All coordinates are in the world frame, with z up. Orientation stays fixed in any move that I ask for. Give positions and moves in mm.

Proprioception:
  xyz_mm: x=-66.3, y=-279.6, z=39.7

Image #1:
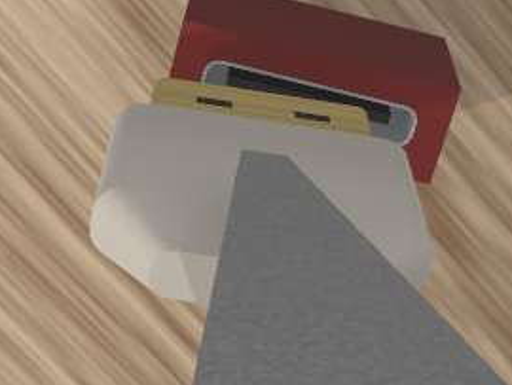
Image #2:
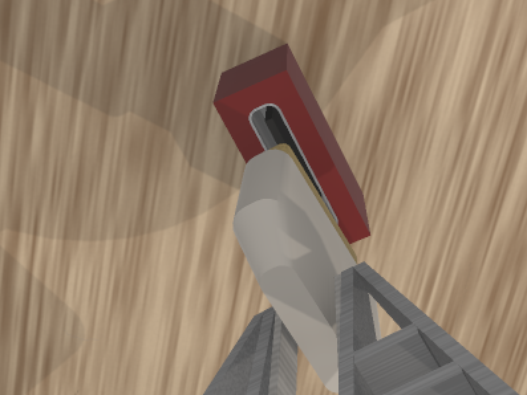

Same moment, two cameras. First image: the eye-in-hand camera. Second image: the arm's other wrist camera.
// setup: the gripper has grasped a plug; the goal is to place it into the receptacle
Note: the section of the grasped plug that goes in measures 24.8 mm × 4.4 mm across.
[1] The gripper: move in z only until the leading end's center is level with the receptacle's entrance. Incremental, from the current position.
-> x=0.0, y=0.0, z=-2.9
